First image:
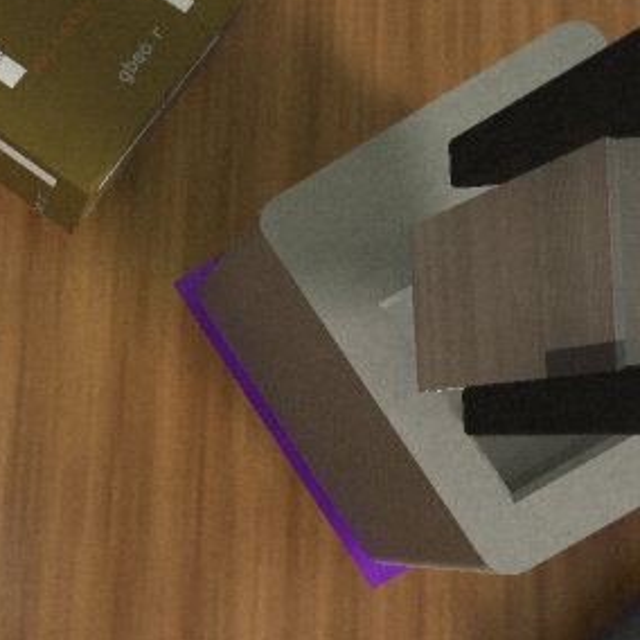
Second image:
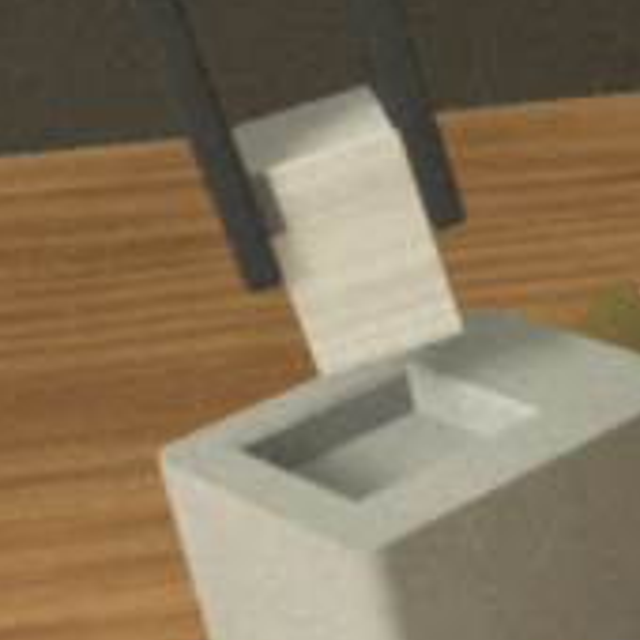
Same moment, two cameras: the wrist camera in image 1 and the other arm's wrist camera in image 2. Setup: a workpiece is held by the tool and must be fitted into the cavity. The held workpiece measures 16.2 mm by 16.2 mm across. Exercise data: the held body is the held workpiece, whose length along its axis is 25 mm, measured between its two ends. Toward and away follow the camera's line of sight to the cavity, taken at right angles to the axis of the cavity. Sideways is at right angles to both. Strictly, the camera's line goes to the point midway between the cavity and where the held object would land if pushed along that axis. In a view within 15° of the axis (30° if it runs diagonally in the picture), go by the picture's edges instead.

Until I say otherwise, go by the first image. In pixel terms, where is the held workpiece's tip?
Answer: (495, 303)
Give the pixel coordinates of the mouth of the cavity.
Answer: (550, 340)
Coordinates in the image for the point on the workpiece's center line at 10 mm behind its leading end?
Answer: (573, 283)
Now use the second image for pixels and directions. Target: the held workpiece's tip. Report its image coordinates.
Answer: (381, 329)
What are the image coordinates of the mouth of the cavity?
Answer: (383, 427)
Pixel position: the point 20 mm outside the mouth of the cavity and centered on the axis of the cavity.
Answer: (344, 259)
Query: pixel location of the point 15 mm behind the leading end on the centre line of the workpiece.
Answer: (339, 210)
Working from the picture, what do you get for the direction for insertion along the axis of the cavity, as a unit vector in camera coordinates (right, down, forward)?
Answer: [0.11, 0.87, 0.49]
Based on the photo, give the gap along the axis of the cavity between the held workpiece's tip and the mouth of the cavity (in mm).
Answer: 8
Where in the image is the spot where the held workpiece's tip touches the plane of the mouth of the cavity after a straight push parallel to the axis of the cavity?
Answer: (395, 389)
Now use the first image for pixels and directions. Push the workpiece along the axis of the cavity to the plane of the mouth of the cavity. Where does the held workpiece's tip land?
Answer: (452, 322)
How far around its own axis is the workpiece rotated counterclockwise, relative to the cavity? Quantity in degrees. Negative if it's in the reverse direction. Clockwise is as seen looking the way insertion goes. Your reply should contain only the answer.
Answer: -26.5
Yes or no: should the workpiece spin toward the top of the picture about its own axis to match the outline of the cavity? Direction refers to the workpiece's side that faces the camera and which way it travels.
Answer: no
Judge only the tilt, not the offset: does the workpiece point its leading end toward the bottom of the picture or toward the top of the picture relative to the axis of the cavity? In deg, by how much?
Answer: 7.0 degrees up
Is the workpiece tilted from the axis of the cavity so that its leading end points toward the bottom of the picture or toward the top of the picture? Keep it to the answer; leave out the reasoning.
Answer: up
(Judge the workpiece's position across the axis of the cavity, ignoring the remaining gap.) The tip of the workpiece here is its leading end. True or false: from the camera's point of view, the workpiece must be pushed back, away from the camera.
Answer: True
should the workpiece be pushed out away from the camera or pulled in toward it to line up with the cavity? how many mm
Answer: pushed out away from the camera, 8 mm
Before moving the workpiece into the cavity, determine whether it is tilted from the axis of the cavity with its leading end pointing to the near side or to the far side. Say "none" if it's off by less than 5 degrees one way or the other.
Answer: none
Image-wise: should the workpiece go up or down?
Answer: Down
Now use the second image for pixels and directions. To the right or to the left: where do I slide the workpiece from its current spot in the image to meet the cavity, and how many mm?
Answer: To the left, 2 mm
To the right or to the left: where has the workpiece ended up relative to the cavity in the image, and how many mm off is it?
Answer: To the right, 2 mm
